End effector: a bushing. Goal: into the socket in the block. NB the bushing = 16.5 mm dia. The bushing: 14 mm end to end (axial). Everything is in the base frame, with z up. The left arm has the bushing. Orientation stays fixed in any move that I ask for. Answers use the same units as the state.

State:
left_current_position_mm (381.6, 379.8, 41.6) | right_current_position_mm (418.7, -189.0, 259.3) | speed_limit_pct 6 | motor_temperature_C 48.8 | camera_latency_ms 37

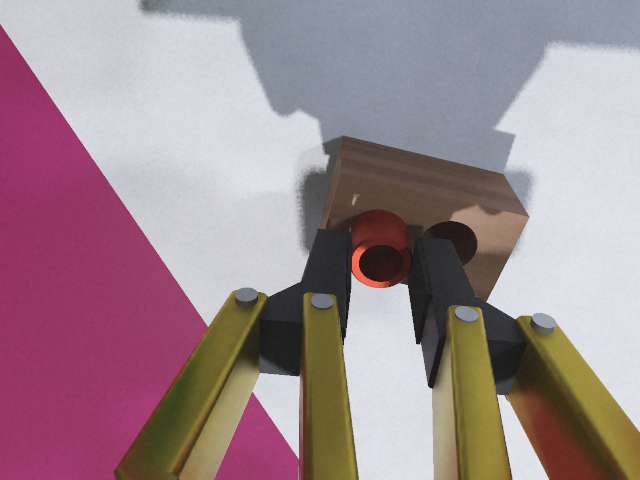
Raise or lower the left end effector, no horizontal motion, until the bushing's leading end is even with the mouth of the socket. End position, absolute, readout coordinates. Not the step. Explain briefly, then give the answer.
Now at (381.6, 379.8, 41.6)
Move by (0.0, 0.0, -1.2)
x: 381.6 + 0.0 = 381.6
y: 379.8 + 0.0 = 379.8
z: 41.6 - 1.2 = 40.4
=> (381.6, 379.8, 40.4)
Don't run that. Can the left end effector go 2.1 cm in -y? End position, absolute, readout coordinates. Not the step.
(381.6, 358.8, 41.6)
